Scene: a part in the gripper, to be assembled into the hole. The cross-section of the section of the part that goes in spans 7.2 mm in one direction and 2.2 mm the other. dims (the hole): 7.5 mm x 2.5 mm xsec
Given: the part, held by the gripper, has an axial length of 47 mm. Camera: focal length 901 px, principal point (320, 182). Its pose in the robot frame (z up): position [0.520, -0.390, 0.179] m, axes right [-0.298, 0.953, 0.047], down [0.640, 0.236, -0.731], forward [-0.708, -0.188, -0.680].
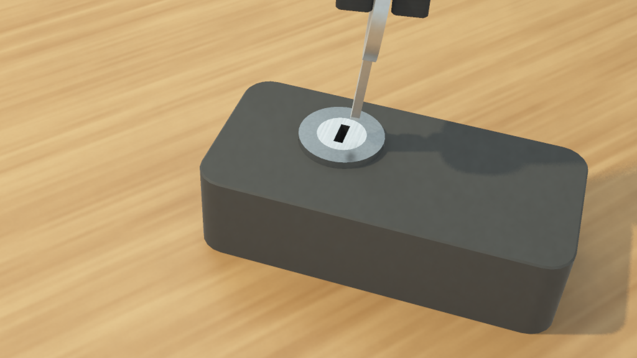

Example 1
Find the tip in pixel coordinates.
(354, 117)
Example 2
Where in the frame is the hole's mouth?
(341, 133)
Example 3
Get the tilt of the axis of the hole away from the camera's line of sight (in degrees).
50.3°
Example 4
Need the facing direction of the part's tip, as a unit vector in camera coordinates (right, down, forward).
[-0.14, 0.71, 0.69]
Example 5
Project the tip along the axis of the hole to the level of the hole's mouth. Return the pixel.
(352, 137)
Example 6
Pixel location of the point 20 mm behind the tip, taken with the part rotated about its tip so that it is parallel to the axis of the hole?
(360, 53)
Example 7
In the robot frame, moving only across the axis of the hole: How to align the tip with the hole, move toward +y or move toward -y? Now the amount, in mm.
-y, 3 mm
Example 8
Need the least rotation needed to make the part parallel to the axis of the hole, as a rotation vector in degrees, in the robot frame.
[6, 0, 0]
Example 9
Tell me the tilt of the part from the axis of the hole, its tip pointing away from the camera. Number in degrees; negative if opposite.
1.2
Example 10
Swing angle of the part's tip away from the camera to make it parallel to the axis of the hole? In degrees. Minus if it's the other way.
-1.2
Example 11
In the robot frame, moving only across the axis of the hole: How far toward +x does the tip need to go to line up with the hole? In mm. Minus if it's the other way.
0
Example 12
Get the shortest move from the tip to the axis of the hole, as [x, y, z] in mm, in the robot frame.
[-0.4, -3.1, 0.0]
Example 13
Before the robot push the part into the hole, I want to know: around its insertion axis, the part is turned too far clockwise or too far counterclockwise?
Too far counterclockwise
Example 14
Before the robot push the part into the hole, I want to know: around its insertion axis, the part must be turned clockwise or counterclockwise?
Clockwise
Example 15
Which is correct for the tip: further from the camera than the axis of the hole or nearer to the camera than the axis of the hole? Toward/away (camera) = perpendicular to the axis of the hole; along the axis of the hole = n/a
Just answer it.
nearer
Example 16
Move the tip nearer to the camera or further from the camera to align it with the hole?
further
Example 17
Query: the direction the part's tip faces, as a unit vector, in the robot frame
[0.00, -0.10, -1.00]
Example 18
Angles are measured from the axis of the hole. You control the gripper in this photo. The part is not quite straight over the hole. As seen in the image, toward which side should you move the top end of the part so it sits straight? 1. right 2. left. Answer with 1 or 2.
2
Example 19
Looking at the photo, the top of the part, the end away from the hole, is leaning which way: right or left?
right
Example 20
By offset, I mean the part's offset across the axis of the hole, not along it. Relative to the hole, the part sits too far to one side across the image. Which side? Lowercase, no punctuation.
right
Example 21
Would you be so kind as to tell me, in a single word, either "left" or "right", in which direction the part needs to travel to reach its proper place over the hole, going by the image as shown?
left
